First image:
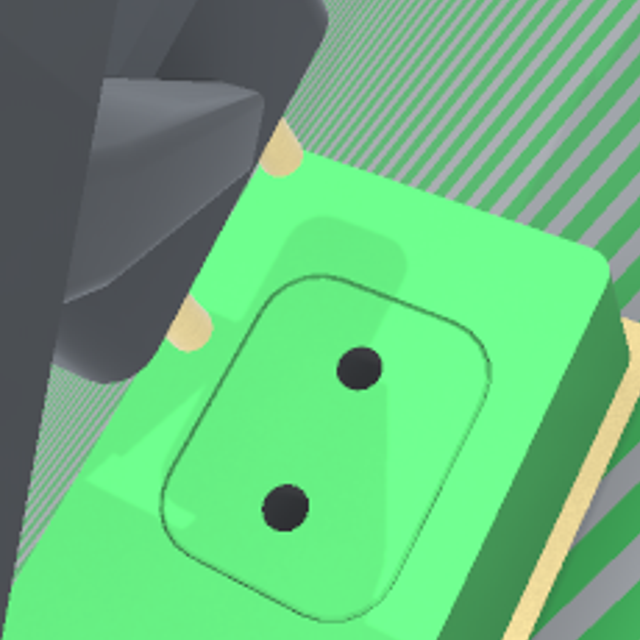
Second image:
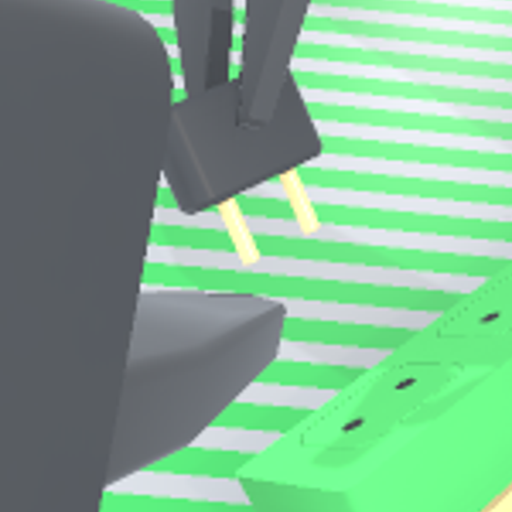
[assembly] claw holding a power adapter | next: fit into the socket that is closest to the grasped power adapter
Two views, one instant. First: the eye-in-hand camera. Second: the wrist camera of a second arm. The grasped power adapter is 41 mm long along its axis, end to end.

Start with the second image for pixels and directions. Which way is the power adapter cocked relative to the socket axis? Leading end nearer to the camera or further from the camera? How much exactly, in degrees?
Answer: 5° nearer

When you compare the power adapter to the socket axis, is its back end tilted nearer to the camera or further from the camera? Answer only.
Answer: Further

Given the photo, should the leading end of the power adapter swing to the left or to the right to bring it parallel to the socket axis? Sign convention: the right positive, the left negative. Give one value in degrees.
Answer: 3

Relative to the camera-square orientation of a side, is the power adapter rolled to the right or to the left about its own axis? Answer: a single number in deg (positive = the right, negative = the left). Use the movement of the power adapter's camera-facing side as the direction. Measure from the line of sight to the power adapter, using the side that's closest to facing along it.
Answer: 32

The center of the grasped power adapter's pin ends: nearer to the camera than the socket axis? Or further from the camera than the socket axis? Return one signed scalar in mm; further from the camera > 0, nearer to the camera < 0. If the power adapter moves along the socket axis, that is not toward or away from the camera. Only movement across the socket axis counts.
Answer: 0.7

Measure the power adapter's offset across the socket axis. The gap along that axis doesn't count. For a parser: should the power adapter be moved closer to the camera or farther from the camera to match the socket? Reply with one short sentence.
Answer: It should be moved closer to the camera.

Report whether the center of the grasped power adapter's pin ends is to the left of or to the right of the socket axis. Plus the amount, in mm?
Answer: 3.8 mm left

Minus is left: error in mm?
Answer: -3.8 mm

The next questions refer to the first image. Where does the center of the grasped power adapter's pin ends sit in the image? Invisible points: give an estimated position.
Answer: (238, 243)

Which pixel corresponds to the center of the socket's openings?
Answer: (323, 436)

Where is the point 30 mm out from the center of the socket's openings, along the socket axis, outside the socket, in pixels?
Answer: (249, 329)

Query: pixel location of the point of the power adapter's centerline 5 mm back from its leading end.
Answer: (222, 222)

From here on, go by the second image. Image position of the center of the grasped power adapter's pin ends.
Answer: (283, 246)

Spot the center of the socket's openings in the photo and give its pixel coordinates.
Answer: (379, 404)

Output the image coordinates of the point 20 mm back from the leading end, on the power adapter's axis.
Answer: (249, 169)

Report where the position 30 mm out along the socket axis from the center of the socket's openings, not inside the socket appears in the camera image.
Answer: (326, 297)

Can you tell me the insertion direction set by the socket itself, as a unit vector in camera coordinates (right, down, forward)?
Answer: [0.46, 0.87, 0.19]

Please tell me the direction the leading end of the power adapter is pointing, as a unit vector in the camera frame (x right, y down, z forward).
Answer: [0.41, 0.91, 0.11]

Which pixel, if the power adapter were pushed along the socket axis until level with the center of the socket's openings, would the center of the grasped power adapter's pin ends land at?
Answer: (365, 409)

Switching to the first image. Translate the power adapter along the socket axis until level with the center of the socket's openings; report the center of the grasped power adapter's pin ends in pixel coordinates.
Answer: (353, 424)
